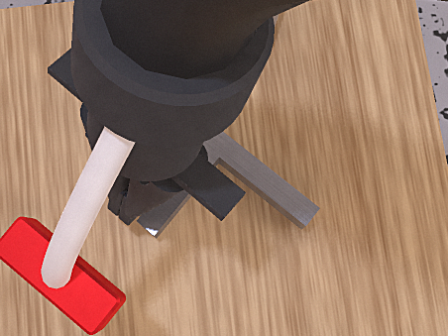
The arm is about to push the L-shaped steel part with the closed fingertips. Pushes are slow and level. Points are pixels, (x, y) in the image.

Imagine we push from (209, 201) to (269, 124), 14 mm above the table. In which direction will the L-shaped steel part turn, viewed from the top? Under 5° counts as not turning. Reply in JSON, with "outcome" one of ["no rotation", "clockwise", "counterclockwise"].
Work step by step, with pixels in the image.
In the image, it goes mostly up.
The center of mass is at (224, 183).
The push's line passes through the center of mass.
Pushing up, through the center of mass, slides it with almost no turn.
Answer: {"outcome": "no rotation"}
